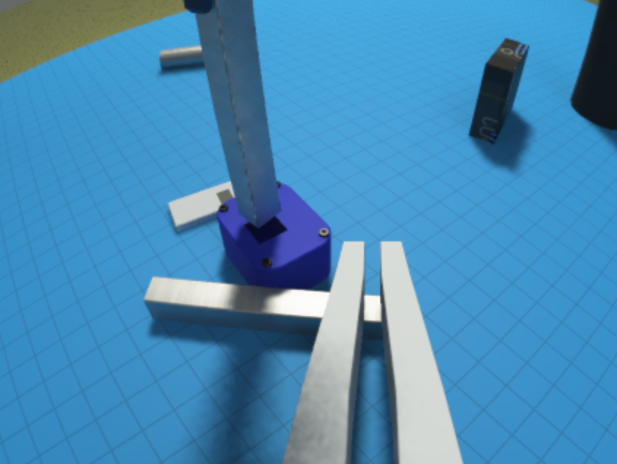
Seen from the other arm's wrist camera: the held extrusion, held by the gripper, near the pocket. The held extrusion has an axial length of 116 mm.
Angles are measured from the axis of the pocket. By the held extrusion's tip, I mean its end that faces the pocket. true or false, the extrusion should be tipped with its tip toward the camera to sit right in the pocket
true
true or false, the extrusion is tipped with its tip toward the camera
false
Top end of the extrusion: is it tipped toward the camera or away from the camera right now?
toward
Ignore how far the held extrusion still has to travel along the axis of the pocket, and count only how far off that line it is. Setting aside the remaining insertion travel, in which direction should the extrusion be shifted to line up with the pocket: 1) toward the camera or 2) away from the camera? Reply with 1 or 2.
1
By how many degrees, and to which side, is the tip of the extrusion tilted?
3° to the right
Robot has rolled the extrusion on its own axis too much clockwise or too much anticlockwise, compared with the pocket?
anticlockwise
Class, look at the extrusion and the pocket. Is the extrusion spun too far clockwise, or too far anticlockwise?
anticlockwise
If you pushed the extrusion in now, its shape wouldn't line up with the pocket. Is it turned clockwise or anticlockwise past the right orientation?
It's turned anticlockwise past it.
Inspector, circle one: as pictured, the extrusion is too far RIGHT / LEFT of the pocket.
Left
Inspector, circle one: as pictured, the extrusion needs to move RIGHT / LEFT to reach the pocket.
Right
